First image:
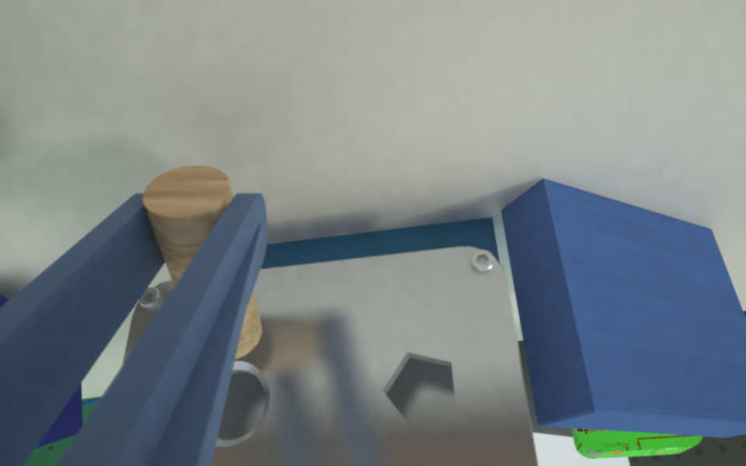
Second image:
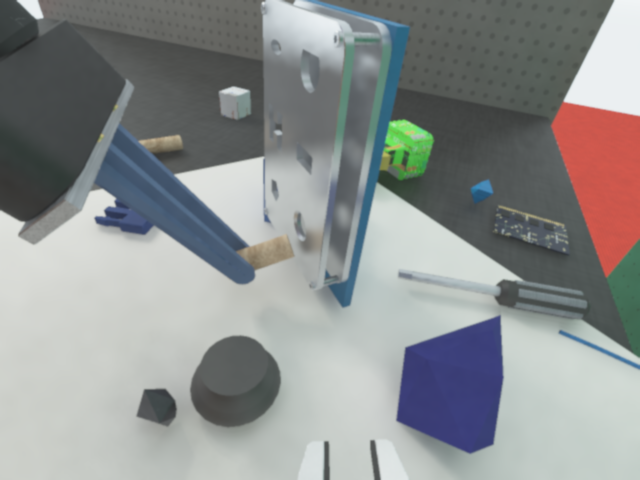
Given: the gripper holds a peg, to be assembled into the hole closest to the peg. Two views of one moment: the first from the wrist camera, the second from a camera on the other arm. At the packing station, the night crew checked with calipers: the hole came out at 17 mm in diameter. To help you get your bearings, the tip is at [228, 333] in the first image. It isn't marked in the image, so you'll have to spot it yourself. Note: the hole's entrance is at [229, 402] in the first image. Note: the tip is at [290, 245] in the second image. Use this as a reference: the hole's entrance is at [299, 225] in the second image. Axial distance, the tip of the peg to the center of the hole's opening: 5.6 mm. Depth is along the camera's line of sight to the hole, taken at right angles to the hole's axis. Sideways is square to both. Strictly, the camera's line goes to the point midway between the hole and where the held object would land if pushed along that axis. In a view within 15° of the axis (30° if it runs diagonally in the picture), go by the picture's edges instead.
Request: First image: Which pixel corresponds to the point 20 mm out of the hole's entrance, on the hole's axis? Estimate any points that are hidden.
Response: [190, 383]
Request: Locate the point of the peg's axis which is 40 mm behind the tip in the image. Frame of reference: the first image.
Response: [193, 211]
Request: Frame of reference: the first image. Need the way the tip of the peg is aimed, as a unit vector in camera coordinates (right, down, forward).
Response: [0.00, 0.74, 0.67]
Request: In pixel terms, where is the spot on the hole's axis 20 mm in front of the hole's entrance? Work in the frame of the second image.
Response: [270, 231]
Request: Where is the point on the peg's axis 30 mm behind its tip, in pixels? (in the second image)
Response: [248, 260]
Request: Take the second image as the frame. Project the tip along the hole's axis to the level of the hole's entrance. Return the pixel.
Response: [298, 243]
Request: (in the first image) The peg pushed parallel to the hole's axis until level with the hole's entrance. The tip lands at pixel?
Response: [237, 340]
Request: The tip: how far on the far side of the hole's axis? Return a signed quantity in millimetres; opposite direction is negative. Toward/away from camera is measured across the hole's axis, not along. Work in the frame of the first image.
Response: 7.8
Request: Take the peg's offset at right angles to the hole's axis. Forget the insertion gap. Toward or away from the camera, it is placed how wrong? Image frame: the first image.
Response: Too far away from the camera
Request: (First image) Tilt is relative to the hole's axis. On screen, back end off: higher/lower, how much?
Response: Higher, 22°
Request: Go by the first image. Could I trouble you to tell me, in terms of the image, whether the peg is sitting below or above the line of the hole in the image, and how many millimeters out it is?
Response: Above, 13.5 mm
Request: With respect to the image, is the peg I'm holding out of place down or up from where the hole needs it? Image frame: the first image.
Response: up
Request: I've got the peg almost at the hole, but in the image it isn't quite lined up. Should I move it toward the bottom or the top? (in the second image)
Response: top
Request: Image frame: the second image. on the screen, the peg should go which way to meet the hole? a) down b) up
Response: b
